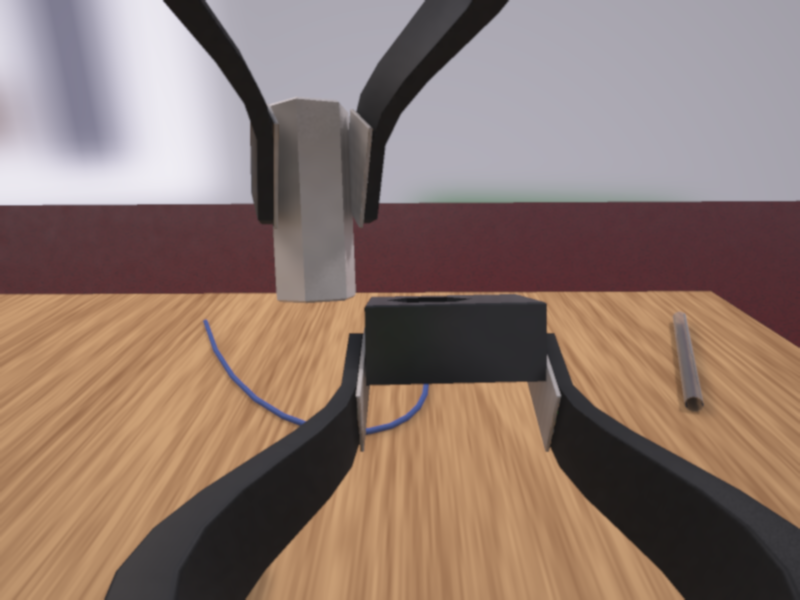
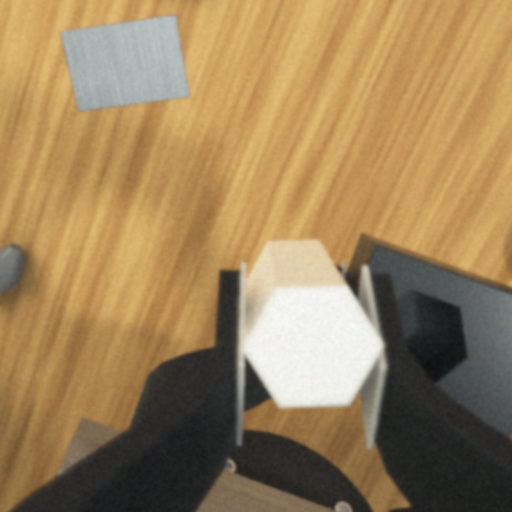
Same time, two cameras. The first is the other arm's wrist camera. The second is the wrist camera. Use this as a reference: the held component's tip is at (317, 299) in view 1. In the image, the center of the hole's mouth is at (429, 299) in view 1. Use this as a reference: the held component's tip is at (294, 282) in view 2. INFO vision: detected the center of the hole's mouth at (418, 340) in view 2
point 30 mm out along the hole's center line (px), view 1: (427, 161)
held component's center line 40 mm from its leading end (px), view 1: (309, 116)
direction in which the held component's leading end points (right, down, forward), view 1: [0.03, 1.00, 0.08]
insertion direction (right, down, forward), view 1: [0.02, 1.00, 0.07]
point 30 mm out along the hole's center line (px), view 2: (468, 394)
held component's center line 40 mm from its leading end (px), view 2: (312, 344)
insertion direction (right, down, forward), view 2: [-0.01, -0.11, 0.99]
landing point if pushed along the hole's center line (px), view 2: (293, 282)
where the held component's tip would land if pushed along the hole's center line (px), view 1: (317, 301)

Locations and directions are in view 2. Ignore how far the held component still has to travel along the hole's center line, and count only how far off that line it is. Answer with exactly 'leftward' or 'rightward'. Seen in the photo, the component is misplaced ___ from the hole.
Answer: leftward

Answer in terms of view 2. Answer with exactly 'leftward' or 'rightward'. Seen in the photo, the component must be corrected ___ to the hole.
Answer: rightward

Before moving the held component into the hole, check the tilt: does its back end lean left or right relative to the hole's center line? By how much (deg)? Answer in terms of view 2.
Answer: left, 1.1°

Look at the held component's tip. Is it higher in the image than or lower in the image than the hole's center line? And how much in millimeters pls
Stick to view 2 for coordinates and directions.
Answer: higher, 11 mm

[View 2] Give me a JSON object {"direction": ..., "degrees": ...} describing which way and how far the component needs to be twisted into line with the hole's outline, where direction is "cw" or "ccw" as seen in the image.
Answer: {"direction": "cw", "degrees": 21.9}

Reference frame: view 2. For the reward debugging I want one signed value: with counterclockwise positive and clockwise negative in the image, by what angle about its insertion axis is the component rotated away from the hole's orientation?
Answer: 21.9°
